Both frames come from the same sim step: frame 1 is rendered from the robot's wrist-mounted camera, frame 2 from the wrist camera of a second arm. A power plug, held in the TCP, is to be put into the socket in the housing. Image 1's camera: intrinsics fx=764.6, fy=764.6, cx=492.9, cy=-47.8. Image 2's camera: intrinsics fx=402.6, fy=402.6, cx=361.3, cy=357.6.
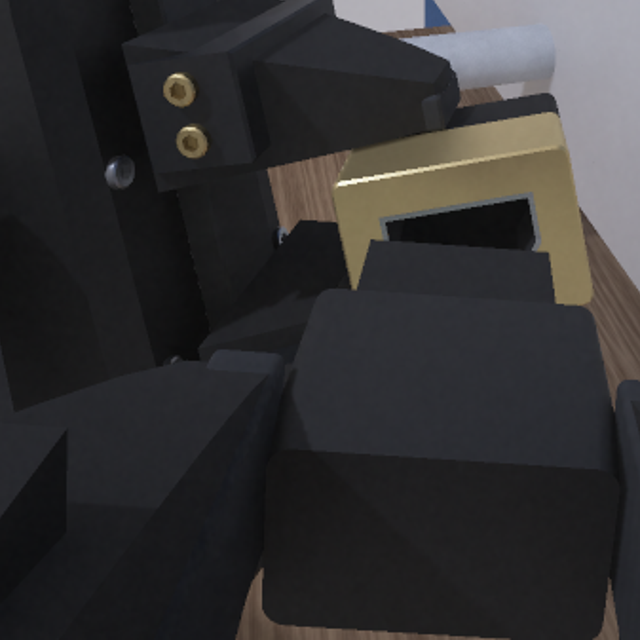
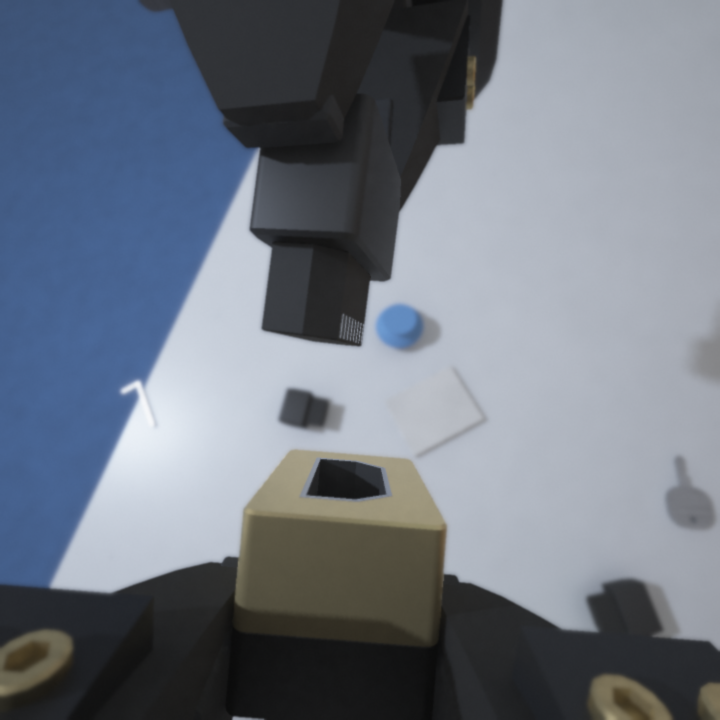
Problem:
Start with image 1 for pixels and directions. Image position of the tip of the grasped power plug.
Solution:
[456, 286]
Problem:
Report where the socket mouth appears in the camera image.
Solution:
[463, 245]
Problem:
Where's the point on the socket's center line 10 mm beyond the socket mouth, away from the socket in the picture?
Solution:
[460, 284]
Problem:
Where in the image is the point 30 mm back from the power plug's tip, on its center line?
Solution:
[440, 524]
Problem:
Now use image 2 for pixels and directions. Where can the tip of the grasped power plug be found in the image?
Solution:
[320, 340]
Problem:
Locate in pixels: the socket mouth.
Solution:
[348, 477]
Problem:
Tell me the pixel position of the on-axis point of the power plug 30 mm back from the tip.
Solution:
[343, 159]
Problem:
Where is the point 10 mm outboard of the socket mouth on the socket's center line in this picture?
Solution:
[354, 414]
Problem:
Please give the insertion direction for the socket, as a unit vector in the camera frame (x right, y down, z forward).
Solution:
[-0.08, 1.00, -0.01]
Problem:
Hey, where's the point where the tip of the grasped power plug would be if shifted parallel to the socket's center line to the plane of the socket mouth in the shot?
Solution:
[308, 471]
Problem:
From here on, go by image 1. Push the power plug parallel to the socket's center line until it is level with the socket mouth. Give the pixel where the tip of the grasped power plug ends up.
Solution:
[463, 201]
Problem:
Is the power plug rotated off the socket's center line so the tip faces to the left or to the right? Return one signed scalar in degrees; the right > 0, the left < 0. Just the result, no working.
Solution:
0
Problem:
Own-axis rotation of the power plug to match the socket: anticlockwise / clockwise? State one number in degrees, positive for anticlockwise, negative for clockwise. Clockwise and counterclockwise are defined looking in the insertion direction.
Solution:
15
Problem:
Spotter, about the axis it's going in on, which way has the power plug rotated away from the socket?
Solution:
Clockwise
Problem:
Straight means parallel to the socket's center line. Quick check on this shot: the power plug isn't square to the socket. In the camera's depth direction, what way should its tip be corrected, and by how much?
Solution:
Away from the camera, 2°
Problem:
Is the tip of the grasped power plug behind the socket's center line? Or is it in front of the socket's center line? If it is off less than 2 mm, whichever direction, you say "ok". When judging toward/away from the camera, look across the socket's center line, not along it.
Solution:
in front
